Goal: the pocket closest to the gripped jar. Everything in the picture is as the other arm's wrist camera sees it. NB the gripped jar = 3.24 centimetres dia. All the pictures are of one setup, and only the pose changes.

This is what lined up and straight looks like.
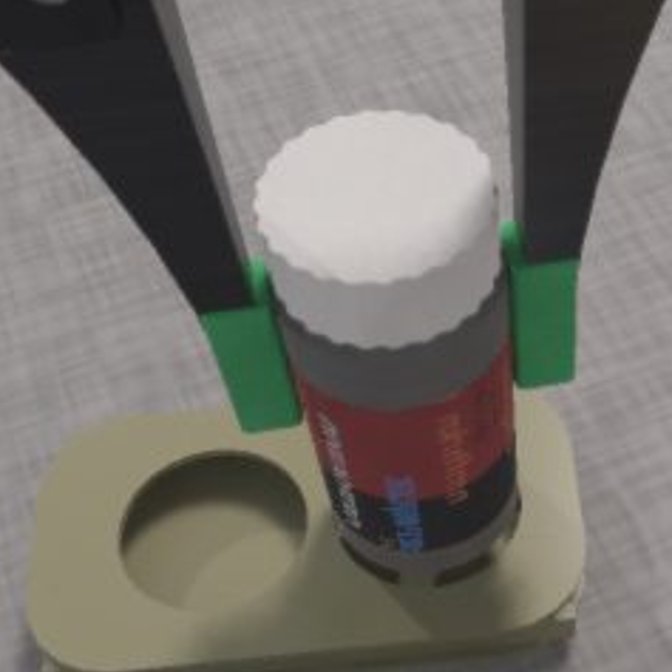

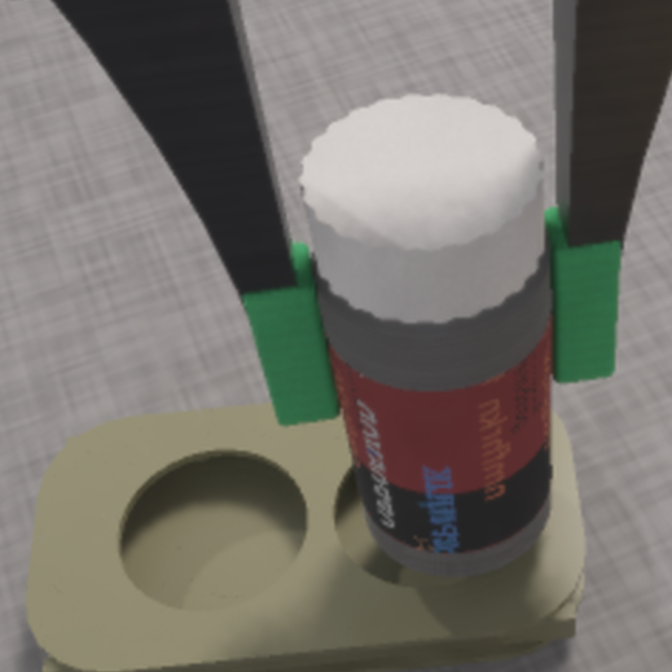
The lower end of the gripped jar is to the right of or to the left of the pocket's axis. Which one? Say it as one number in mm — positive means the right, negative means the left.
5
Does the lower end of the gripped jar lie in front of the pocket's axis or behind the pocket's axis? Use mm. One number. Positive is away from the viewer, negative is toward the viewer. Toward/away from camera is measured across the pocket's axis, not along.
-4
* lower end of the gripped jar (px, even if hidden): (458, 505)
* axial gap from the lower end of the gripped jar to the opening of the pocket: 4 mm

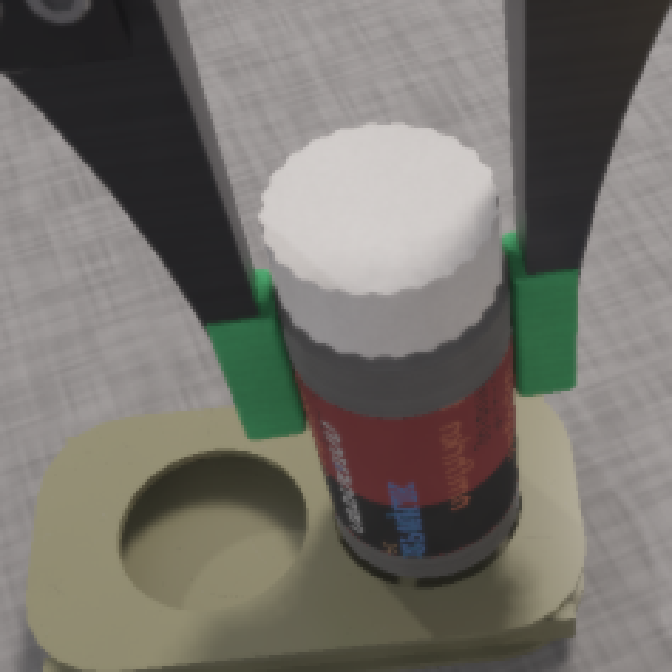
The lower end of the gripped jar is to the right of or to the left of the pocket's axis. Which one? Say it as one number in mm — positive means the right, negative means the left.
0
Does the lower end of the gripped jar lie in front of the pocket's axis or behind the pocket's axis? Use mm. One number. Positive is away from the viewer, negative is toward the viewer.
0
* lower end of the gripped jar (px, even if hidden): (428, 503)
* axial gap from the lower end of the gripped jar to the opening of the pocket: 0 mm

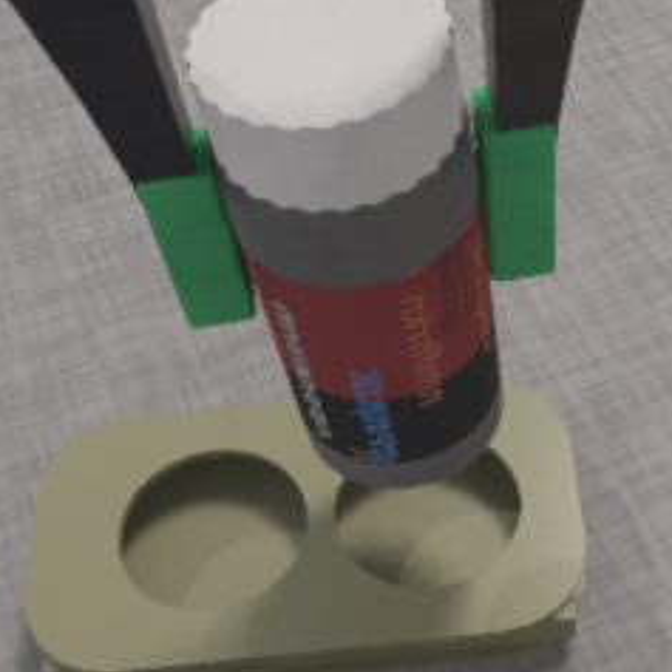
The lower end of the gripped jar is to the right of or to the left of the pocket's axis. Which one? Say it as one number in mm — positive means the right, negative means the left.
-1
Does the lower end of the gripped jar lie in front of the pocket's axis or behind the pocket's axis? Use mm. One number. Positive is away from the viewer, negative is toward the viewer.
4
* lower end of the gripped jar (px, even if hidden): (405, 413)
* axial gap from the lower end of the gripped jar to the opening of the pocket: 22 mm

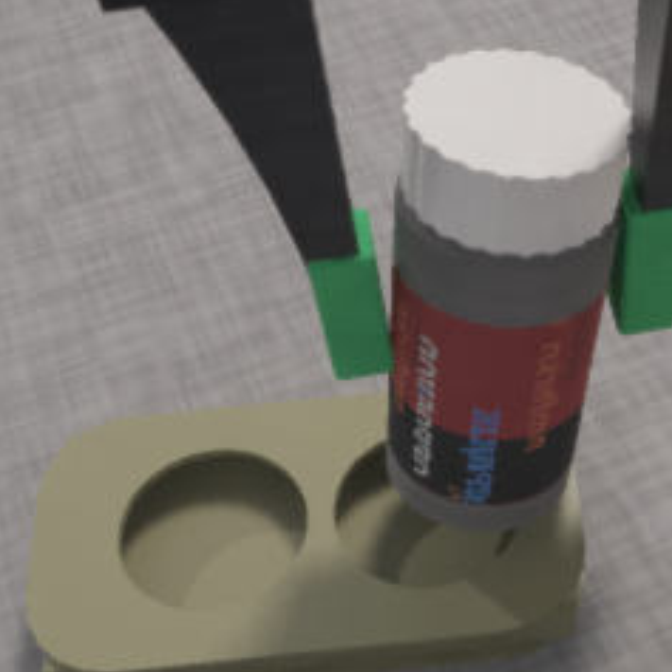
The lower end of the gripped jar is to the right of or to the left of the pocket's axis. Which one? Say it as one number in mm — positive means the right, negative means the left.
10
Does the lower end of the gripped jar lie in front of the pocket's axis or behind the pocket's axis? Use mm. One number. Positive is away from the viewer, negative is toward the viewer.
4
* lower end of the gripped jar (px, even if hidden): (478, 468)
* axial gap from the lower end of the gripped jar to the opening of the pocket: 3 mm
